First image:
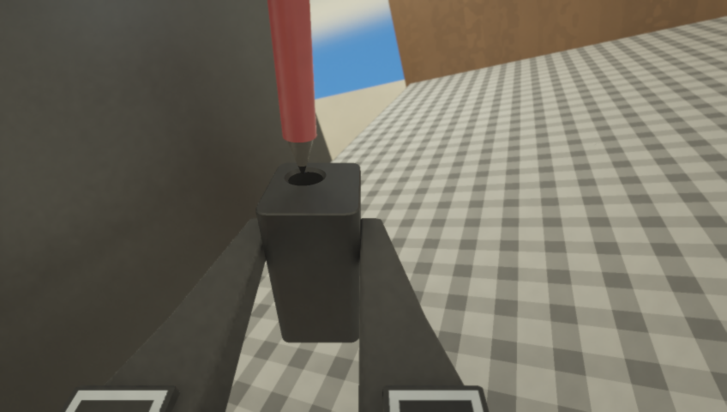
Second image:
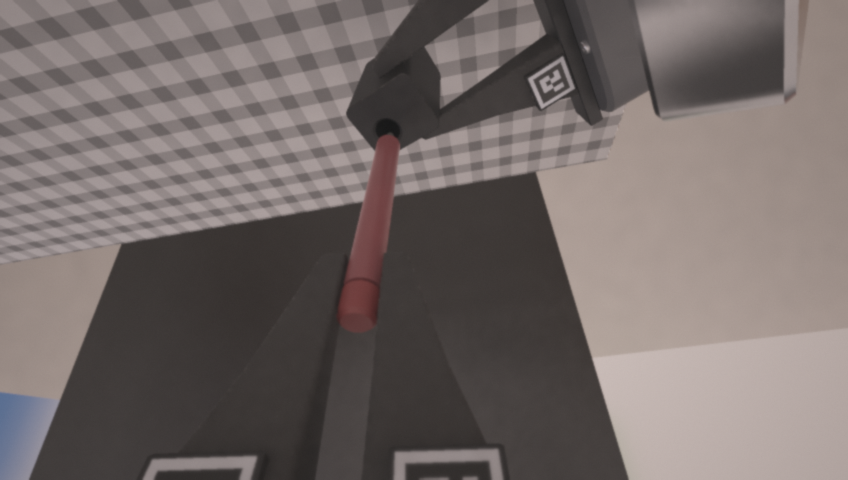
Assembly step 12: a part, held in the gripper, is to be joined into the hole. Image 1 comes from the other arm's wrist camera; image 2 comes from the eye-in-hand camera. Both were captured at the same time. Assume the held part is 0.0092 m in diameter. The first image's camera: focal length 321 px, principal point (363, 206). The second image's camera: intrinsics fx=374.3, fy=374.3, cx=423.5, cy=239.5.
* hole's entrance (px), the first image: (305, 176)
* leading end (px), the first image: (302, 173)
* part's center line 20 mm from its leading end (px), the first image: (297, 106)
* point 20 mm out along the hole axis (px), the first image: (298, 110)
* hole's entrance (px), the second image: (387, 132)
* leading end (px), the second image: (390, 132)
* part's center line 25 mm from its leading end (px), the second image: (385, 162)
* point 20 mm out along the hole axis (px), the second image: (381, 157)
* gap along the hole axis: 1.8 mm
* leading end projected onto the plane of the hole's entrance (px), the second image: (391, 130)
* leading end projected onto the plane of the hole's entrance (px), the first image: (303, 178)
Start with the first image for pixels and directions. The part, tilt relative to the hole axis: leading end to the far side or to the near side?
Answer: far side
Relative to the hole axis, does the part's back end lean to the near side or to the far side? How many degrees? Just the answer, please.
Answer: 4 deg to the near side
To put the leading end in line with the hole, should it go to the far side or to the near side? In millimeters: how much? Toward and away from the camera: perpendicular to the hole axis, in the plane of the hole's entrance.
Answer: 1.7 mm to the far side
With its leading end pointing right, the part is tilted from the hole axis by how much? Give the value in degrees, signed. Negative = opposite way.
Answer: -1
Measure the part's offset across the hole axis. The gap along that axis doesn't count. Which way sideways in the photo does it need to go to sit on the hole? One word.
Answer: right
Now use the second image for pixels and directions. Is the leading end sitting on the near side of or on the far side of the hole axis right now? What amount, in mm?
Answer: 1.1 mm to the near side
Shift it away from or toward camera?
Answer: Away
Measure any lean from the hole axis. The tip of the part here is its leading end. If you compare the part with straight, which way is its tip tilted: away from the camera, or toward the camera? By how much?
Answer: Away from the camera, 4 degrees
